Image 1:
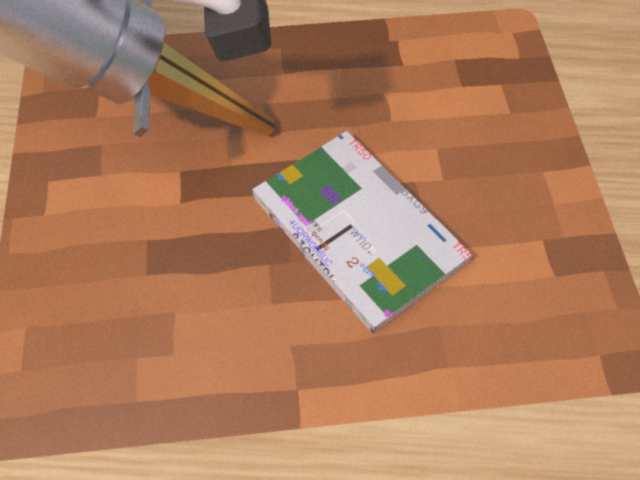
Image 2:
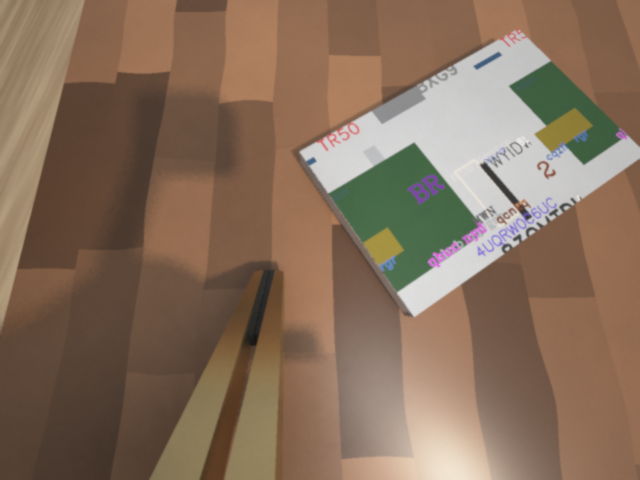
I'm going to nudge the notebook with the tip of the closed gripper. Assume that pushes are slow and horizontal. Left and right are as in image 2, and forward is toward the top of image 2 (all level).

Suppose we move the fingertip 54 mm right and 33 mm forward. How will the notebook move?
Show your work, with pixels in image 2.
The push goes from (270, 275) to (390, 203).
In image 2, it goes mostly right.
The center of mass is at (466, 159).
The push's line passes through the center of mass.
Pushing right, through the center of mass, slides it with almost no turn.
Answer: It slides along with almost no turn.
